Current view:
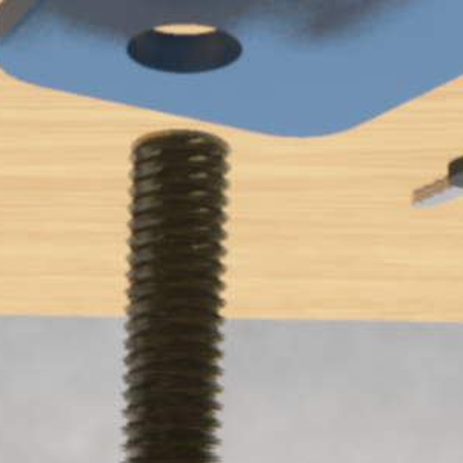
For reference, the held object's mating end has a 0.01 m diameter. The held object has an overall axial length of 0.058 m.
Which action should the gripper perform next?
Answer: It's lined up and straight, so push it straight in.

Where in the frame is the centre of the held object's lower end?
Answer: [180, 145]

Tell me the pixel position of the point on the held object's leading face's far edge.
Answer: [179, 161]

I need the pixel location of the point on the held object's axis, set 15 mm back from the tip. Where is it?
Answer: [175, 299]

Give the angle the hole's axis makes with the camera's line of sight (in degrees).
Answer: 67

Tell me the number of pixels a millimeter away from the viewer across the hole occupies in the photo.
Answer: 4.3

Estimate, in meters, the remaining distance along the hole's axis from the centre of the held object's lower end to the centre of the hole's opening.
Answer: 0.0094 m

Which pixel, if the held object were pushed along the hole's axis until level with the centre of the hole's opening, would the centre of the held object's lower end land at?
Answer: [183, 51]

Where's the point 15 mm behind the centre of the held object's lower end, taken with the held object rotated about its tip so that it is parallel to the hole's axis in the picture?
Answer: [175, 299]

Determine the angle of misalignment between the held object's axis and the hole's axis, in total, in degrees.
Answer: 0
